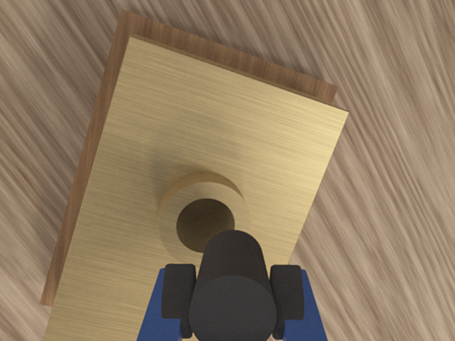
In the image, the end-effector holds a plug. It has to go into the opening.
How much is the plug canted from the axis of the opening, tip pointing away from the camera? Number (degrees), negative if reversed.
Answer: 6
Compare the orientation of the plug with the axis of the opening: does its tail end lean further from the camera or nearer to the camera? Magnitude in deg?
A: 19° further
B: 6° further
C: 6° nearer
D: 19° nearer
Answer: C
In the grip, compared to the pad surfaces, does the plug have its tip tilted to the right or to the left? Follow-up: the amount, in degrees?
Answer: 0°
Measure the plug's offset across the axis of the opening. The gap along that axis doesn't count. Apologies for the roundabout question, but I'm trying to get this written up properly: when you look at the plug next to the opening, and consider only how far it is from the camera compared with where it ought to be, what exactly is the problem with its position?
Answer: It's too far from the camera
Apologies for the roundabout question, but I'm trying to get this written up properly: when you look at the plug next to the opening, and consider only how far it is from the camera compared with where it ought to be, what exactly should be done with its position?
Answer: Move it closer to the camera
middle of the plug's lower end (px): (233, 258)
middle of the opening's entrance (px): (205, 226)
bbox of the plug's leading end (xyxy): [203, 229, 263, 285]
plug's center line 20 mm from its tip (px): (232, 291)
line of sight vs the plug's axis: 23°
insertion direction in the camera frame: [-0.15, -0.28, 0.95]
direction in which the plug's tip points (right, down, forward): [0.01, -0.22, 0.98]
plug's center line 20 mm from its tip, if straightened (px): (245, 296)
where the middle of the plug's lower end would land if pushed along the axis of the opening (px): (223, 228)
